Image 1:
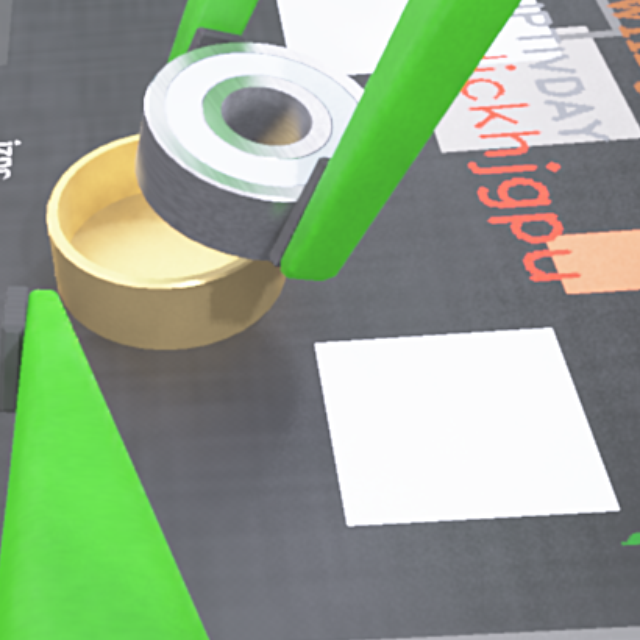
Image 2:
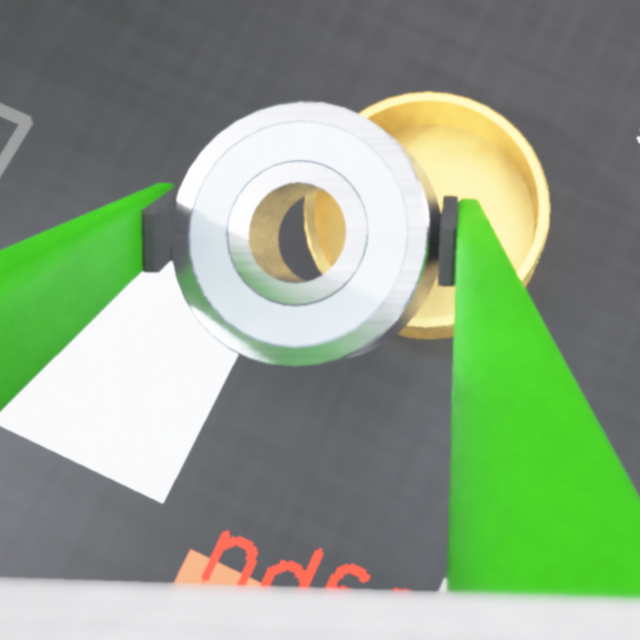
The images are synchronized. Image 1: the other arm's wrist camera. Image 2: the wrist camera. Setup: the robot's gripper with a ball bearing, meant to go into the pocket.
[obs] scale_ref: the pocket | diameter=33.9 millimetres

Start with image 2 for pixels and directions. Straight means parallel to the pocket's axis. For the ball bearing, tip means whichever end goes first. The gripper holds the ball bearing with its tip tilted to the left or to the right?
The tip is tilted to the right.
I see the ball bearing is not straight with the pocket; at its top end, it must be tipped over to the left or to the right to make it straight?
It must be tipped to the right.
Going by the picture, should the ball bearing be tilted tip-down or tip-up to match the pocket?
tip-down
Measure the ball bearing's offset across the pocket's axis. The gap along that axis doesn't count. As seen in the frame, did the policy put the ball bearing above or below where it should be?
Below
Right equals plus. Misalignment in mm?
-13.5 mm
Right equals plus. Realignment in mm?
13.5 mm
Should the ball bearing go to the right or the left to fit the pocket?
It should go to the right.
